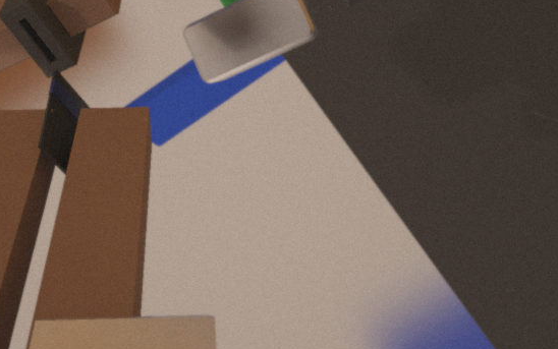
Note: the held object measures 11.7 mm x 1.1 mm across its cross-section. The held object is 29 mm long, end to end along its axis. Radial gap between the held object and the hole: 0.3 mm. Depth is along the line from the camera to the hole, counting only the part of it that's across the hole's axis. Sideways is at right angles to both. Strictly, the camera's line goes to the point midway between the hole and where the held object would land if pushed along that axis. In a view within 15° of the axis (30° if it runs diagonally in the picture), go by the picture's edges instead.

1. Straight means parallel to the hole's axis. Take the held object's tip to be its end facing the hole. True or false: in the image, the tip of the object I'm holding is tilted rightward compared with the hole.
False

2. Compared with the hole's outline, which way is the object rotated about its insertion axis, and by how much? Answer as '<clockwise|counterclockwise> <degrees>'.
counterclockwise 4.3

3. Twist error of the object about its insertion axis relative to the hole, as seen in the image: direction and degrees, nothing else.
counterclockwise 4.3°

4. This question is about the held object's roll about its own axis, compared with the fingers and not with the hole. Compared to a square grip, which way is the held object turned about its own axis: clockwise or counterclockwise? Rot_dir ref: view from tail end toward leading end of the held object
counterclockwise

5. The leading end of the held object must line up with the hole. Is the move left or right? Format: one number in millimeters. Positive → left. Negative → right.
10.3

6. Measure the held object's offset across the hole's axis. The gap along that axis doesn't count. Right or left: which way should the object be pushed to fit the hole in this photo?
It should be pushed to the left.

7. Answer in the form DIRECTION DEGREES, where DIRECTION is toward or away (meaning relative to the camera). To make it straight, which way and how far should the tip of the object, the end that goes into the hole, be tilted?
toward 6.7

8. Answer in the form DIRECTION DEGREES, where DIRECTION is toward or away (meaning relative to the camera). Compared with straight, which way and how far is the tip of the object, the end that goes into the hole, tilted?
away 6.7

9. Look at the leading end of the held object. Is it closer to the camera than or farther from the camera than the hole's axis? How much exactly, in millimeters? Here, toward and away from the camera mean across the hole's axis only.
farther, 4.2 mm

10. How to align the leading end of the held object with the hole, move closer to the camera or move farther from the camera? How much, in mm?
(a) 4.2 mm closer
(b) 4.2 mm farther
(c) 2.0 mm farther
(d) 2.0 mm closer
a

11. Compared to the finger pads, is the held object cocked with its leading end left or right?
left

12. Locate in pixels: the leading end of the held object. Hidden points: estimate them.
(72, 90)

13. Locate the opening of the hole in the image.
(38, 41)

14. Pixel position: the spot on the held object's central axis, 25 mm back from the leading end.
(62, 154)

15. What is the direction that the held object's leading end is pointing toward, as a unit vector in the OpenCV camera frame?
[-0.10, -0.50, 0.86]

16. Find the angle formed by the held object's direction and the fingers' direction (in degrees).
7.1°

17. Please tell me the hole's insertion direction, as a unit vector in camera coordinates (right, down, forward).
[-0.02, -0.58, 0.81]

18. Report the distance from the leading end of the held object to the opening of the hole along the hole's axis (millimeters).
8.5 mm

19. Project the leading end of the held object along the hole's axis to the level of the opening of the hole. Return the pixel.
(77, 70)

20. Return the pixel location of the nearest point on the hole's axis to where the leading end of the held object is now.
(30, 61)

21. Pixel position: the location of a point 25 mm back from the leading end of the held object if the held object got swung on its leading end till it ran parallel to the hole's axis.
(52, 164)

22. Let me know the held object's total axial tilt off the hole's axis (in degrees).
7.1°
